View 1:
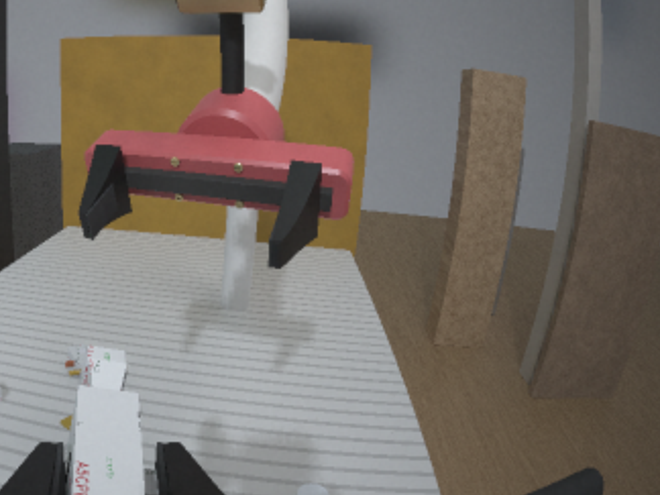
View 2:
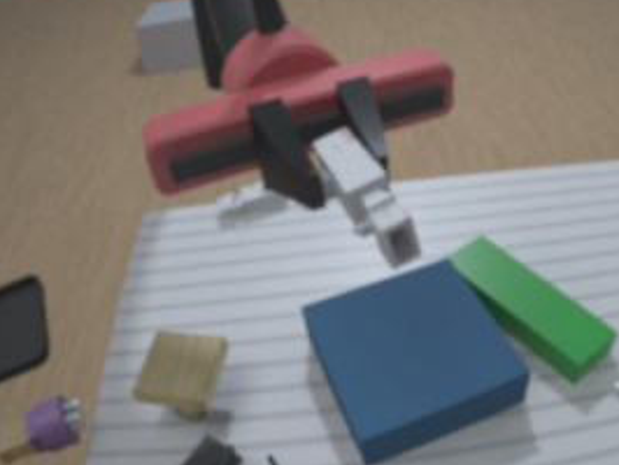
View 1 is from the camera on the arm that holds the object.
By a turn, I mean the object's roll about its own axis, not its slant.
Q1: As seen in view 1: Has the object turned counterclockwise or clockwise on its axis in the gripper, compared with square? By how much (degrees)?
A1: clockwise, 10°
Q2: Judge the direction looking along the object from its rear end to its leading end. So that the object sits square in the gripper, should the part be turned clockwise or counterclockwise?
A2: counterclockwise
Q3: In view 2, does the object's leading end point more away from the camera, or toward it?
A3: toward
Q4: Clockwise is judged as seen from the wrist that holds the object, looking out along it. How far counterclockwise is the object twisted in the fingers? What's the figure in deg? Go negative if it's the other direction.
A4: -10
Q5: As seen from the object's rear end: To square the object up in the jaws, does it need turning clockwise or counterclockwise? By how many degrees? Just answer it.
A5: counterclockwise, 10°
